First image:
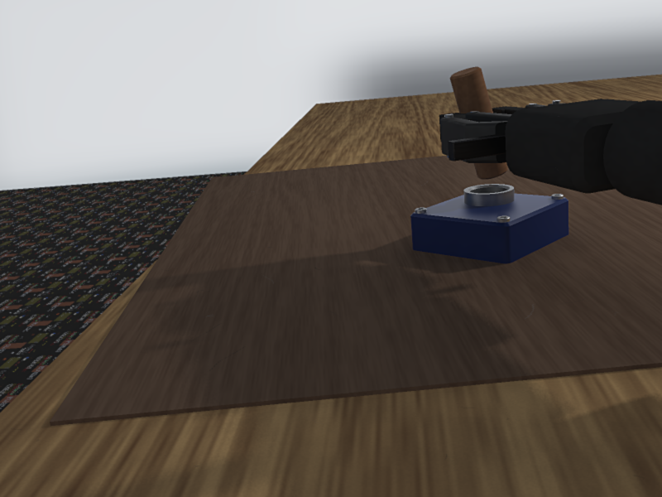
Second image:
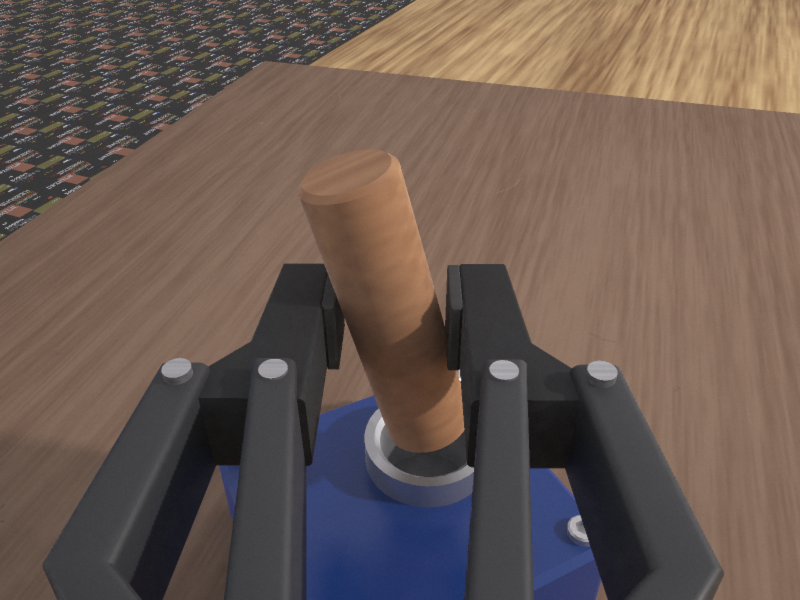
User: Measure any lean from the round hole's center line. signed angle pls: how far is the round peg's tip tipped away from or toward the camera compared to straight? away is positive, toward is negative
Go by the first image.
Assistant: +6°
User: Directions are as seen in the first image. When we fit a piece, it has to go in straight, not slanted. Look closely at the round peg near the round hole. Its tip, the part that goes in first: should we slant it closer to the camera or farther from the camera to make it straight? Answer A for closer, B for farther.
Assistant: A
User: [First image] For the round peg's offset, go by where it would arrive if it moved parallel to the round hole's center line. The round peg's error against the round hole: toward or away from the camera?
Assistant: Toward
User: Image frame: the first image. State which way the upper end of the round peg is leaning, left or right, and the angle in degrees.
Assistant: Left, 12 degrees
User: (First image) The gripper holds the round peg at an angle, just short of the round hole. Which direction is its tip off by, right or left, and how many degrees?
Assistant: Right, 12 degrees
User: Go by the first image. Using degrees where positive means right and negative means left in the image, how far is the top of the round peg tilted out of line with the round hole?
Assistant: -12°
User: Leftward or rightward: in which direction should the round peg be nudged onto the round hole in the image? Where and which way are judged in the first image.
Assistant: Leftward
